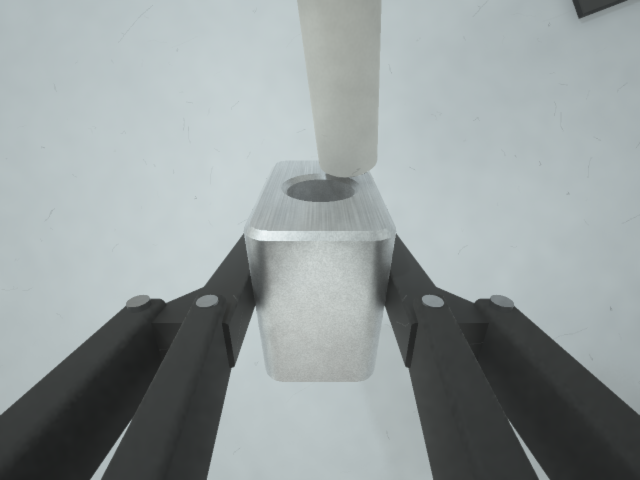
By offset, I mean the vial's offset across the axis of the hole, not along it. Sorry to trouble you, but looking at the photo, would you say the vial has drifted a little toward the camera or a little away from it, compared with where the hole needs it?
away

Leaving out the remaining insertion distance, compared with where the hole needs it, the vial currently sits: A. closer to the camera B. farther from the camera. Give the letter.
B

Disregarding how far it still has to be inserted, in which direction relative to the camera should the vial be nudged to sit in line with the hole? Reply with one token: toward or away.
toward

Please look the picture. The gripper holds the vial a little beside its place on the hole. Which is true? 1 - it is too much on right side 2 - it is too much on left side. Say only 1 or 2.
1

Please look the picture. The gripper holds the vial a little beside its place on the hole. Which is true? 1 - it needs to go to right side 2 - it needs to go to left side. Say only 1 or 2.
2

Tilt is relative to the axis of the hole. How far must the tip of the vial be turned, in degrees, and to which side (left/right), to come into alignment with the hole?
6 degrees, left

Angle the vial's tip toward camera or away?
toward

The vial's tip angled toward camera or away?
away

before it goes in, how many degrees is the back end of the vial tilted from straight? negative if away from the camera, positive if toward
+15°
